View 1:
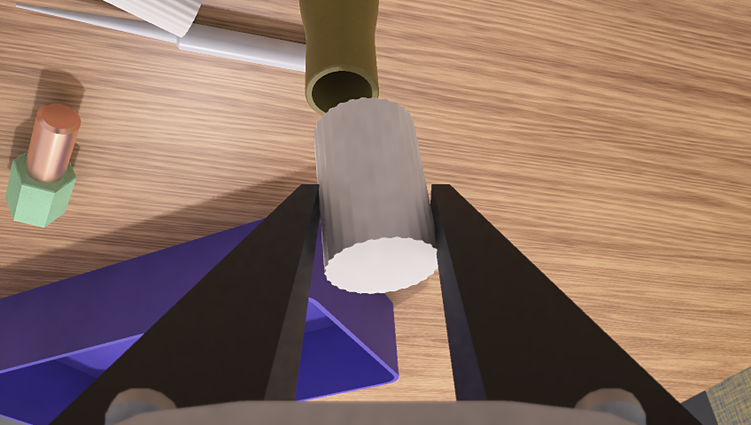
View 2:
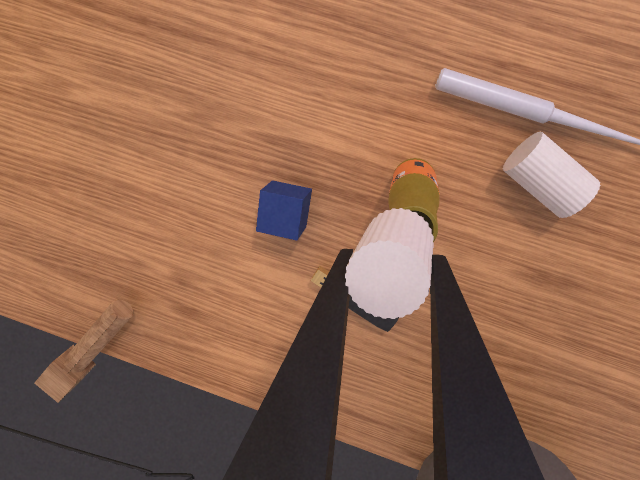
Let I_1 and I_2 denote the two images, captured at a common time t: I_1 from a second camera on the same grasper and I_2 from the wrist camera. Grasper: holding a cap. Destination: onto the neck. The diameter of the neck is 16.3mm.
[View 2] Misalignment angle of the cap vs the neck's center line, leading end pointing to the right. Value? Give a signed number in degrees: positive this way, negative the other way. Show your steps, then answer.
Leading end at [398, 240]
30 mm back along its center line: [387, 277]
If it were straight, that would be at [394, 284]
The difference has a component of 7.4 px to the left
At about 4.04 px/mm, that's 7.4 / 4.04 = 1.8 mm
Its rear end leans asin(1.8 / 30) = 3° that way, so its leading end points to the right
Answer: +3
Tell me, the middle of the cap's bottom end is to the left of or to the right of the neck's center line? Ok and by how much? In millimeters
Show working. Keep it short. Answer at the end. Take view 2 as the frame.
Leading end at [398, 240], neck at [413, 229]
Gap along the axis ≈ 11.7 mm
Pushed straight on, it lands at [400, 228]
Its miss has a component of 13.1 px to the left
Scale that way ≈ 3.05 px/mm
Offset = 13.1 / 3.05 = 4.3 mm
Answer: 4.3 mm left
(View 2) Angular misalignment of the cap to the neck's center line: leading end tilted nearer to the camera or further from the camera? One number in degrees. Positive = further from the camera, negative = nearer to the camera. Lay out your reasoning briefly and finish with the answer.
Leading end at [398, 240]
30 mm back along its center line: [387, 277]
If it were straight, that would be at [394, 284]
The difference has a component of 5.7 px nearer to the camera
At about 3.58 px/mm, that's 5.7 / 3.58 = 1.6 mm
Its rear end leans asin(1.6 / 30) = 3° that way, so its leading end points further from the camera
Answer: +3
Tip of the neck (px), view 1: [342, 94]
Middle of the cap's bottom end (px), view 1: [364, 133]
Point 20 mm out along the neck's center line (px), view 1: [344, 163]
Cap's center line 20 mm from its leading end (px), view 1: [375, 212]
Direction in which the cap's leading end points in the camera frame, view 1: [-0.12, -0.83, 0.54]
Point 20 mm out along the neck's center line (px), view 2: [412, 252]
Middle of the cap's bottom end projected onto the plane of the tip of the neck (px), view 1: [361, 94]
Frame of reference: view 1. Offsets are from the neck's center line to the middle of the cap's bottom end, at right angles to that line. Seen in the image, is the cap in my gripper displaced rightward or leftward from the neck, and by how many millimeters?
Rightward, 4.3 mm
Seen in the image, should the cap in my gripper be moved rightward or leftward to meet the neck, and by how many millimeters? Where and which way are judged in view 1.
Leftward, 4.3 mm
